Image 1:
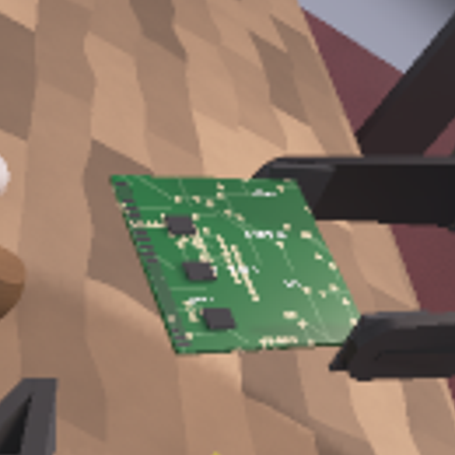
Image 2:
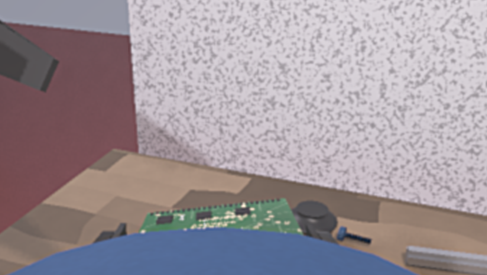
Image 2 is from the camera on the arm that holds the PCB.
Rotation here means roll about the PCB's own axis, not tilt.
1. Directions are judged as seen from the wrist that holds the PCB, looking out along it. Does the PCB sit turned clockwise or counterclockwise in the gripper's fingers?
counterclockwise
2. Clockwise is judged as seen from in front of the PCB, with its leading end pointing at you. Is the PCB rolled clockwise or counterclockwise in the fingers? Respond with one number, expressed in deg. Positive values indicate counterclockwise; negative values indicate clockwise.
-6.8
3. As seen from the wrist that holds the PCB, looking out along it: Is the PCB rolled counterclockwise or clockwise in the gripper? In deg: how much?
6.8° counterclockwise
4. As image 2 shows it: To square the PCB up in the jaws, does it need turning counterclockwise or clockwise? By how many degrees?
6.8° clockwise
